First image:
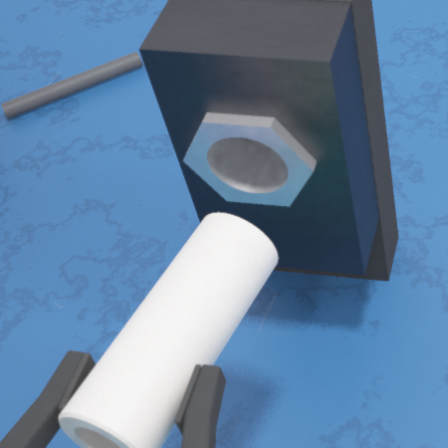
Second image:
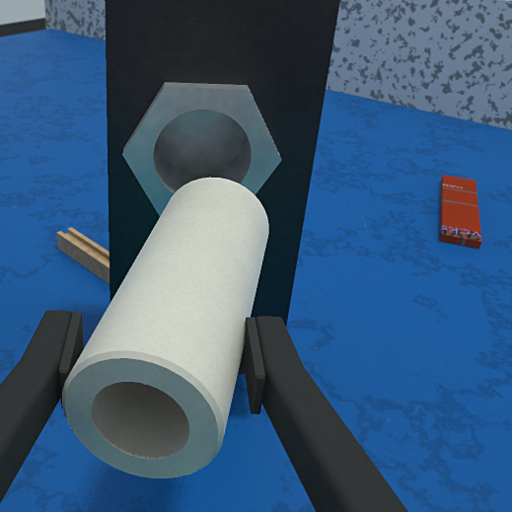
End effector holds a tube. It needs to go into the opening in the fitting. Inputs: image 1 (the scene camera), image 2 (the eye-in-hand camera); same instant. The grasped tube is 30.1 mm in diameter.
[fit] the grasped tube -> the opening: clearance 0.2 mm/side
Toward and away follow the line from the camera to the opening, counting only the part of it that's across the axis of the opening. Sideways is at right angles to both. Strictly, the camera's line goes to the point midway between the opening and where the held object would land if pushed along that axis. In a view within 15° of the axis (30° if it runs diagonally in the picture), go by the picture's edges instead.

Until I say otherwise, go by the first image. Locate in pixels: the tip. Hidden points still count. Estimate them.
[239, 242]
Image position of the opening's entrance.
[247, 166]
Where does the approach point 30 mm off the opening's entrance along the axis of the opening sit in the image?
[221, 231]
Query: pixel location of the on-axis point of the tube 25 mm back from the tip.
[201, 299]
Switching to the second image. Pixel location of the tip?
[215, 227]
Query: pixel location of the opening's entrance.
[202, 157]
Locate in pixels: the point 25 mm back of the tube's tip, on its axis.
[198, 271]
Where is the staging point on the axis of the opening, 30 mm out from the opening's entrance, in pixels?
[206, 198]
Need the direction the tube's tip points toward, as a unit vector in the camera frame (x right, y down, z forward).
[0.24, -0.49, 0.84]
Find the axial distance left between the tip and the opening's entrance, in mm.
26 mm
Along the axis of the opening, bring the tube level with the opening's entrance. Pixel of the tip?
[210, 188]
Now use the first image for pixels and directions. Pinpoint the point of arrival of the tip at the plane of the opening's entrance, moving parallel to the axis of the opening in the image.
[261, 185]
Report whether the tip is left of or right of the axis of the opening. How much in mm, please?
Right, 7 mm
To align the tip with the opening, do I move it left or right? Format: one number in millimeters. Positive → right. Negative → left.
-7
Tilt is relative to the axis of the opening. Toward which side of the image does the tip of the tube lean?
Right
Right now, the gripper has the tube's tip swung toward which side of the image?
Right
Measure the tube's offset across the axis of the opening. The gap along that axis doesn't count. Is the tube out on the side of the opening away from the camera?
Yes
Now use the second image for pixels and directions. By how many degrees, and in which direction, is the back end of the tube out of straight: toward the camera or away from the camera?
3°, toward the camera
